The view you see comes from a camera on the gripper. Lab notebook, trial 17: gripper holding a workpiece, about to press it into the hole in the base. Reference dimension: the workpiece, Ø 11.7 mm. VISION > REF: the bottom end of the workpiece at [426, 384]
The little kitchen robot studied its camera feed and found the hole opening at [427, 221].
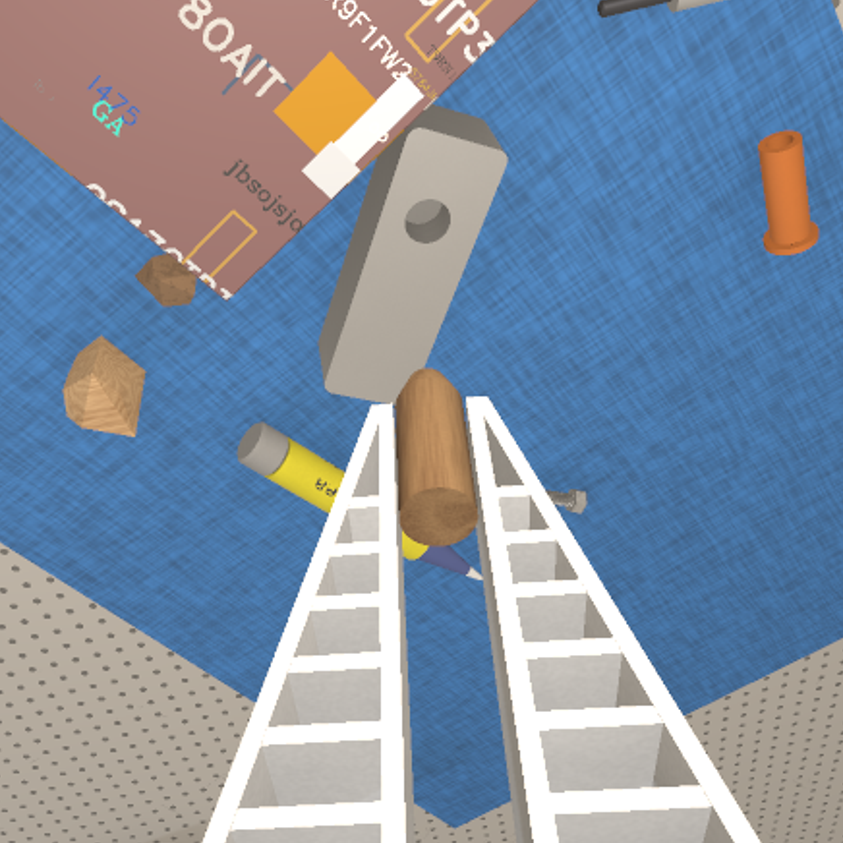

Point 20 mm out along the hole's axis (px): [441, 257]
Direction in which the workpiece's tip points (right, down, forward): [0.00, -0.63, 0.77]
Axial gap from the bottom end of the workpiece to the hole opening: 8.52 cm
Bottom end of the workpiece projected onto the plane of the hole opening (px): [369, 192]
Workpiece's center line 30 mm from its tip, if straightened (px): [459, 494]
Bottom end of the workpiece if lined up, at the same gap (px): [505, 417]
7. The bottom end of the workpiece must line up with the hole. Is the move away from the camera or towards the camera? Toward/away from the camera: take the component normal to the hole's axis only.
Away
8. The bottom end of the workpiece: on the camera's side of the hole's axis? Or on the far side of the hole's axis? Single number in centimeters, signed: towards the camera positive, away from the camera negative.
1.31
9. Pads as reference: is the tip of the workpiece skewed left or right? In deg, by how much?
0°
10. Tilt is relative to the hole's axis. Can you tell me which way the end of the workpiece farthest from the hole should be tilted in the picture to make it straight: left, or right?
Right
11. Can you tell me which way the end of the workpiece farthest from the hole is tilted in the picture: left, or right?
Left
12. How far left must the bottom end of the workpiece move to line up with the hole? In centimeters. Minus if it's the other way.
-1.14
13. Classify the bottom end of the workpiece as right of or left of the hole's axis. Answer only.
Left
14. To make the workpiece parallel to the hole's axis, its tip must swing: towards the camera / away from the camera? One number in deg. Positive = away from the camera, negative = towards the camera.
-3
